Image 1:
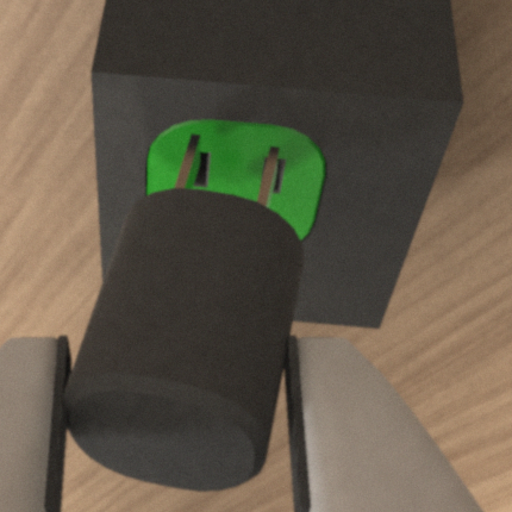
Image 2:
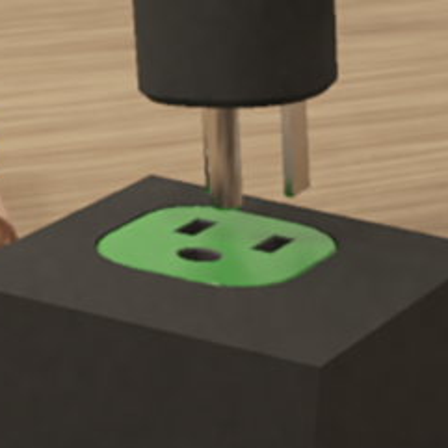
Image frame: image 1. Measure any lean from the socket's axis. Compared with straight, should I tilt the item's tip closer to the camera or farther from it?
Closer to the camera.

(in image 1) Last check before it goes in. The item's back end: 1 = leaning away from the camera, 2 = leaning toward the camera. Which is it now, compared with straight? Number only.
2

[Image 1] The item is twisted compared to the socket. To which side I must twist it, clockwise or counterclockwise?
Clockwise

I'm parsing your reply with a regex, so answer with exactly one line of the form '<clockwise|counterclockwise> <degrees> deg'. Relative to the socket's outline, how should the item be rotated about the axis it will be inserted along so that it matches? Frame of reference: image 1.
clockwise 2 deg

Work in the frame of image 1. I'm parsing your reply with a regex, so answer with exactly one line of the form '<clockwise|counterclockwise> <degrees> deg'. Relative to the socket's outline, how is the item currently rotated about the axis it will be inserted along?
counterclockwise 2 deg

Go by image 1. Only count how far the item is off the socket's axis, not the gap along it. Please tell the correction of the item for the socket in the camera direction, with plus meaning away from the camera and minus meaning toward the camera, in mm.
+8.8 mm

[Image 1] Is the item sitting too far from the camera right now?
No

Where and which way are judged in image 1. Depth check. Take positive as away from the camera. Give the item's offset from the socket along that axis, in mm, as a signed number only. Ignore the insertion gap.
-8.8

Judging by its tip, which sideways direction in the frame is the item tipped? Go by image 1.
Right

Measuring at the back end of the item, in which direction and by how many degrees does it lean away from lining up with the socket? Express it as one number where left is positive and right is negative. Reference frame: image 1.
+8°

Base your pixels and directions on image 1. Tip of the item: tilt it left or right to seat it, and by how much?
Left by 8°
